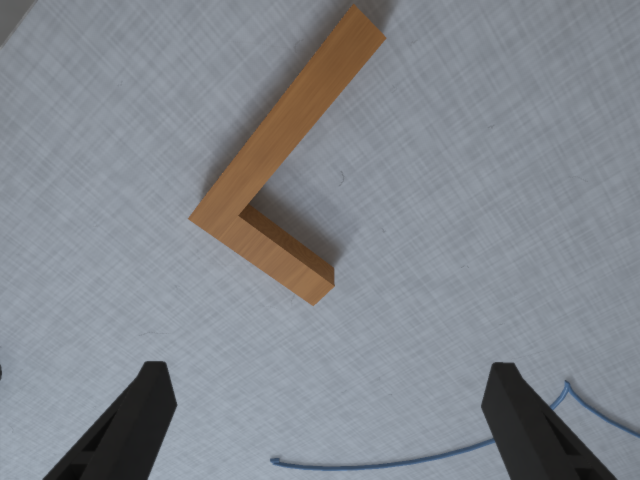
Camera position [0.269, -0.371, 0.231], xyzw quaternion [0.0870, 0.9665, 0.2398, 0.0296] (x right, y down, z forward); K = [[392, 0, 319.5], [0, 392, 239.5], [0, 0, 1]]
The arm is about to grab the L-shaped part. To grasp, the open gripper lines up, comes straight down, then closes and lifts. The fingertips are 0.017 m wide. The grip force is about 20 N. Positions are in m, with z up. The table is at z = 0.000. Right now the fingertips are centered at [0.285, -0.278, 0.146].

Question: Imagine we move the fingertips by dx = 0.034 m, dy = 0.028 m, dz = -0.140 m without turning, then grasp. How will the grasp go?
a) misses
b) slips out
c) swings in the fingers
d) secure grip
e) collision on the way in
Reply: d
